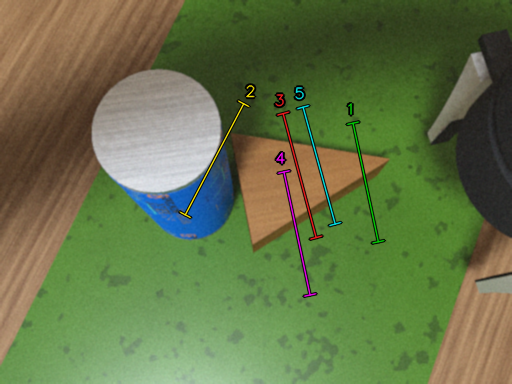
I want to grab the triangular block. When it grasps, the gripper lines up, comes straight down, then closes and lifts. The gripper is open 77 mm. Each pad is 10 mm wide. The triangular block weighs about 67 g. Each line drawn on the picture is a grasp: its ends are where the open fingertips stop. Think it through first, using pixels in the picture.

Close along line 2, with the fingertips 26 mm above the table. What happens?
Open fingertips: [185, 214] and [243, 103]
Way in: a finger hits the can at [141, 162].
Answer: A finger hits the can on the way in.
